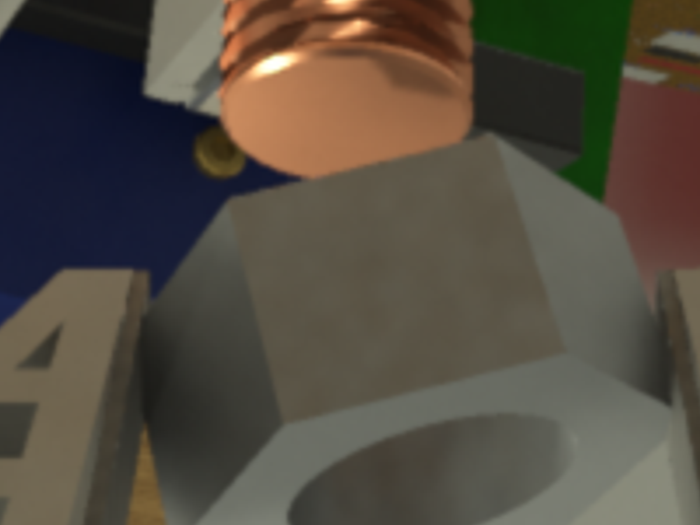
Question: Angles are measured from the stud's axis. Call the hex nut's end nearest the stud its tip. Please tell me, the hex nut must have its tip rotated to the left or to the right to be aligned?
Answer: To the right.
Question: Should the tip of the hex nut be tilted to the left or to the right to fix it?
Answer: The tip should be tilted to the right.
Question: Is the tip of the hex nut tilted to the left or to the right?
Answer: The tip is tilted to the left.
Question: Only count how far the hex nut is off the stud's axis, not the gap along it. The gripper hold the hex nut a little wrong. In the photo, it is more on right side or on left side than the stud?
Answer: Right side
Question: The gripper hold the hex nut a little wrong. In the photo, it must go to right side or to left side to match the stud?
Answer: Left side
